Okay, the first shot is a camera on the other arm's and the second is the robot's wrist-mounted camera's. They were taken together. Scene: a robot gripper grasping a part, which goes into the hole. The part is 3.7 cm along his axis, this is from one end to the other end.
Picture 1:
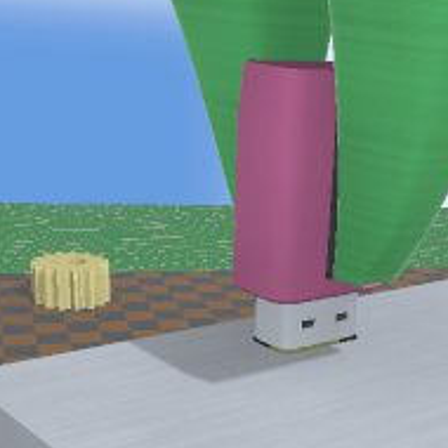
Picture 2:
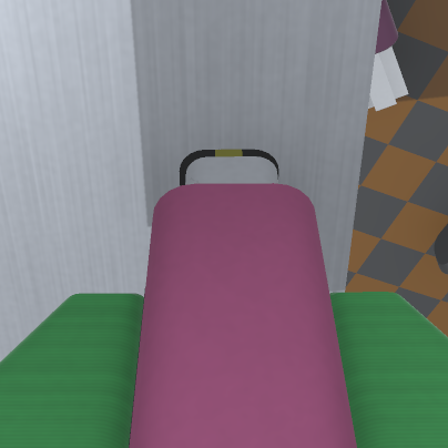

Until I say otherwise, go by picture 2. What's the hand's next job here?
It's lined up and straight, so slide it straight in.

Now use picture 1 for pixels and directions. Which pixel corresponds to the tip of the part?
(305, 335)

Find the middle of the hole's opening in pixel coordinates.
(305, 337)

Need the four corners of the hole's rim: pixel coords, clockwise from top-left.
(246, 337), (325, 321), (363, 337), (283, 355)

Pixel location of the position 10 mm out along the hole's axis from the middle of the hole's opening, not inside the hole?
(310, 270)

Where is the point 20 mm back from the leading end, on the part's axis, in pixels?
(314, 197)

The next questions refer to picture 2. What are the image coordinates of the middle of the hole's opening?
(228, 218)

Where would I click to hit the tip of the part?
(231, 220)

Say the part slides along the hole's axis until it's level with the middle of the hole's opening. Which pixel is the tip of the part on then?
(231, 219)

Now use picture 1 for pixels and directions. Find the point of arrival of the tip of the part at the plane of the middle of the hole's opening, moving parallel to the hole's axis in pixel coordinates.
(305, 336)
